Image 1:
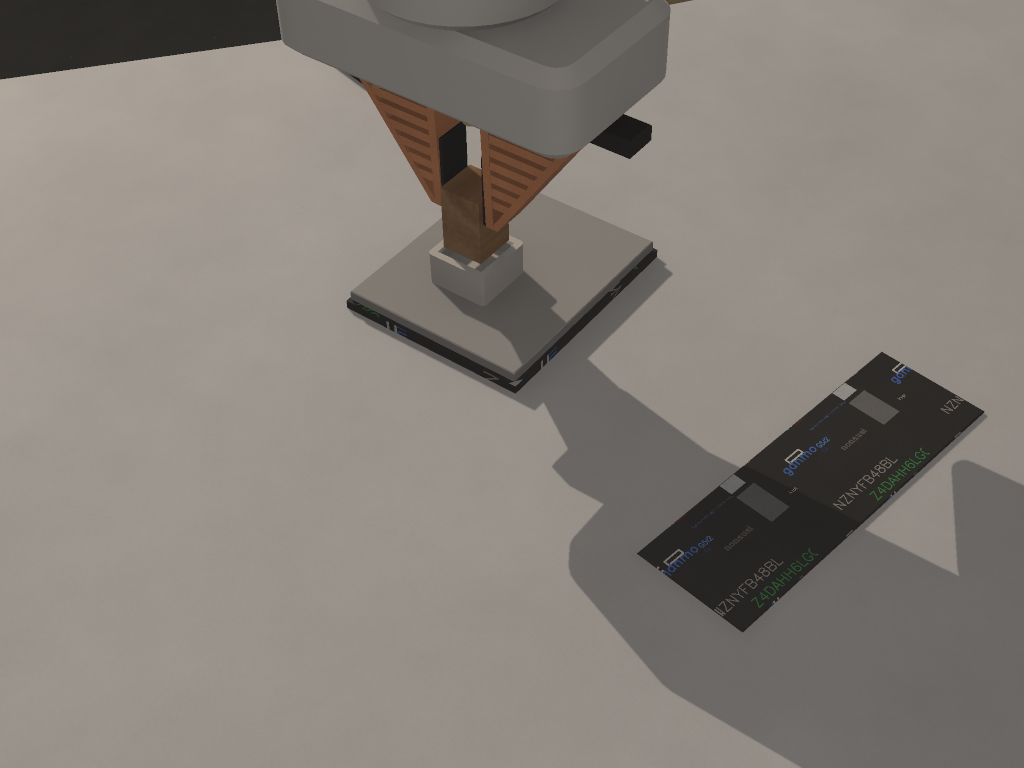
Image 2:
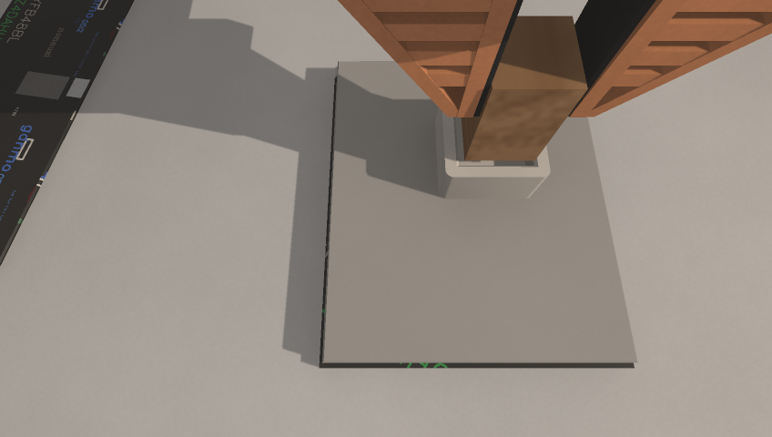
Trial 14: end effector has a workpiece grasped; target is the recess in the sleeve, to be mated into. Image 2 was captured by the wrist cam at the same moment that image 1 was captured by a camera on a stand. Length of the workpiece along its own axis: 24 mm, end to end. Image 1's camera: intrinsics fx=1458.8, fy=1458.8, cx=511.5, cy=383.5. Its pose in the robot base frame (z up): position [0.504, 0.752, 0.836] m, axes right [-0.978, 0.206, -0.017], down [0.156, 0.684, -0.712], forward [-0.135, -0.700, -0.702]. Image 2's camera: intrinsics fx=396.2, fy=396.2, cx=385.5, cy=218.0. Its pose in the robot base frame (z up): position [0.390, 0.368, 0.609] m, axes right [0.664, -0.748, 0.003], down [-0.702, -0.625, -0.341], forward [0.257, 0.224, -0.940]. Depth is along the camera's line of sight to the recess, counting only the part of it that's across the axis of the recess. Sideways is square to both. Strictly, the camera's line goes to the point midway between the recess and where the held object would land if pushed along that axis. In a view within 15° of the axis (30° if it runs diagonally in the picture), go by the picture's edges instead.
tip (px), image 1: [476, 243]
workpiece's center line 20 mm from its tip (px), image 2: [525, 68]
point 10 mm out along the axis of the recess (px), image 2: [506, 104]
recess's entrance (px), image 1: [476, 247]
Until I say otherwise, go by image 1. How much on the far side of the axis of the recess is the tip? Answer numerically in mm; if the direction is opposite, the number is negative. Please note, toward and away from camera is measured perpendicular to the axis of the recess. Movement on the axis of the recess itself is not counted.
0.5
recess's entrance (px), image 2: [493, 131]
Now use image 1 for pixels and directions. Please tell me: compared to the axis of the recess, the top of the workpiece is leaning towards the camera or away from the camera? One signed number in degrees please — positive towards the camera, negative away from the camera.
0.1
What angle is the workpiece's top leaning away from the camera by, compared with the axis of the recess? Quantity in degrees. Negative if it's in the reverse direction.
-0.1
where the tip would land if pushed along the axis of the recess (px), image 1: [476, 246]
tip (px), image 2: [496, 130]
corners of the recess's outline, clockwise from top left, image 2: [454, 100], [526, 100], [535, 164], [459, 164]
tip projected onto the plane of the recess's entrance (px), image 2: [494, 133]
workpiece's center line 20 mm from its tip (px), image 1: [474, 194]
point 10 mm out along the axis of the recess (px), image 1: [475, 223]
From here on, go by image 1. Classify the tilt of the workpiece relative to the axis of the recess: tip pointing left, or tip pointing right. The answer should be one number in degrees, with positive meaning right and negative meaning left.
-0.2
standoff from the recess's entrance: 1.3 mm
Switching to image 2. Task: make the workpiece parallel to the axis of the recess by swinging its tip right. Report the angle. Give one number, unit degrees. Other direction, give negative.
-0.2
